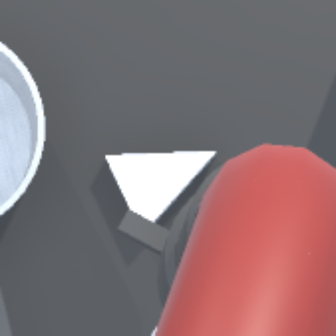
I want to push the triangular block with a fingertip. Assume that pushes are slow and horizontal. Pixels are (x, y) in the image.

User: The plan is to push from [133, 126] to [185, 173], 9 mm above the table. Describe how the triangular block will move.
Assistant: It slides, and turns clockwise by about 30° (seen from above).
